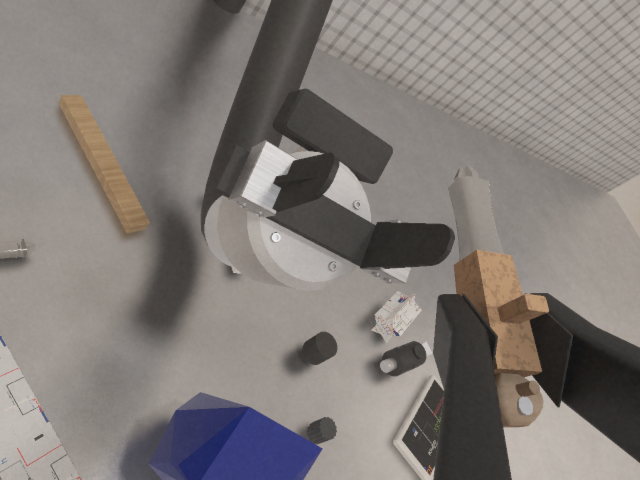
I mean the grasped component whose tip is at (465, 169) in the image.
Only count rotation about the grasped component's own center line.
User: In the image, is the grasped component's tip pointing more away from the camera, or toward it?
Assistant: away

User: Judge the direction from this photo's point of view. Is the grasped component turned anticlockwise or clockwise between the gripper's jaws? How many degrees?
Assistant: clockwise, 19 degrees
